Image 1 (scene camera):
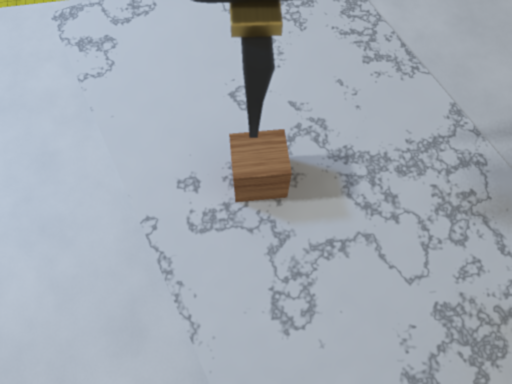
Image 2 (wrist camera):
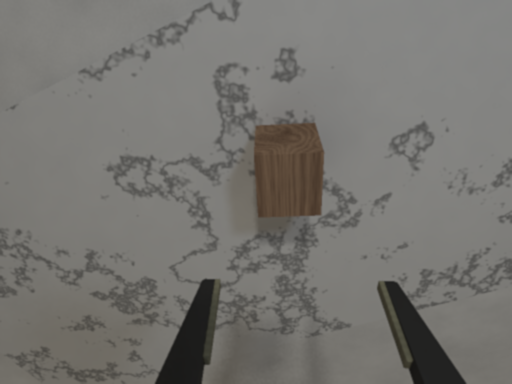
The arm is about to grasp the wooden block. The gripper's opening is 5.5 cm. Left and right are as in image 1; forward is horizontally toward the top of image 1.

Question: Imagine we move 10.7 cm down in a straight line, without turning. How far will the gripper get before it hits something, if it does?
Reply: All the way
